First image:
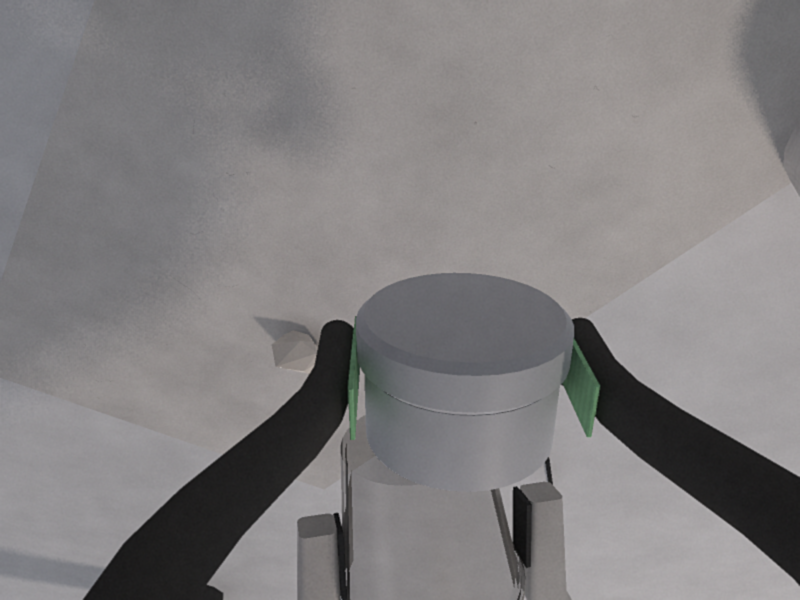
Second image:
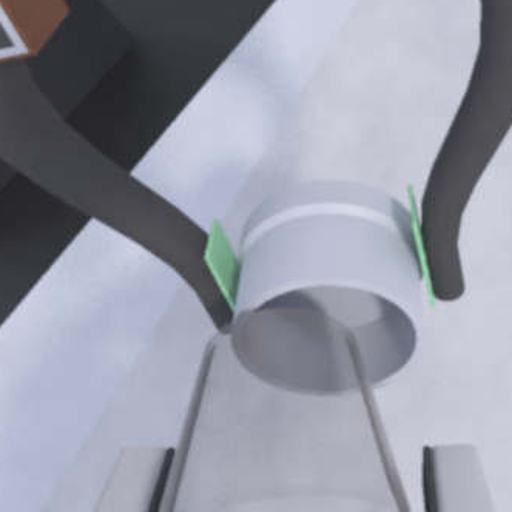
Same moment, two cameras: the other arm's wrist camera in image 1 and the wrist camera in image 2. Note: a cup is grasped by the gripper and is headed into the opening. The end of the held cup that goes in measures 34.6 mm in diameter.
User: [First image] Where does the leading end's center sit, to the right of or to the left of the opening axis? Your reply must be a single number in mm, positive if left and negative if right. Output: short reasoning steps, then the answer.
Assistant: Leading end at (412, 438), opening at (458, 427)
Gap along the axis ≈ 3.2 mm
Pushed straight in, it lands at (412, 427)
Its miss has a component of 45.5 px left
Scale that way ≈ 4.27 px/mm
Offset = 45.5 / 4.27 = 10.7 mm
=> 10.7
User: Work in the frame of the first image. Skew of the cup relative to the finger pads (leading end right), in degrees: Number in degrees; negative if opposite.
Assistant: -7
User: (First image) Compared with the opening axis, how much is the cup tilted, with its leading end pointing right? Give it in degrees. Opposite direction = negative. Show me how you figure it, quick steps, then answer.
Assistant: Leading end at (412, 438)
30 mm back along its center line: (425, 537)
If it were straight, that would be at (411, 533)
The difference has a component of 14.0 px right
At about 3.92 px/mm, that's 14.0 / 3.92 = 3.6 mm
Its tail end leans asin(3.6 / 30) = 7° that way, so its leading end points left
=> -7
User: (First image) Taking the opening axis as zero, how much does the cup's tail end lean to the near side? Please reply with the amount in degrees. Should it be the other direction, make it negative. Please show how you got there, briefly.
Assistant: Leading end at (412, 438)
30 mm back along its center line: (425, 537)
If it were straight, that would be at (411, 533)
The difference has a component of 4.3 px to the near side
At about 2.98 px/mm, that's 4.3 / 2.98 = 1.4 mm
Its tail end leans asin(1.4 / 30) = 3° that way, so its leading end points to the far side
=> 3
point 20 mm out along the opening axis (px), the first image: (455, 493)
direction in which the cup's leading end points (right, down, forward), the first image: [-0.12, -0.92, -0.37]
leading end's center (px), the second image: (282, 362)
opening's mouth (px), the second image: (329, 342)
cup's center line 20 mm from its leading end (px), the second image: (283, 449)
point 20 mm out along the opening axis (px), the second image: (327, 431)
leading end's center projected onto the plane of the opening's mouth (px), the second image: (283, 350)
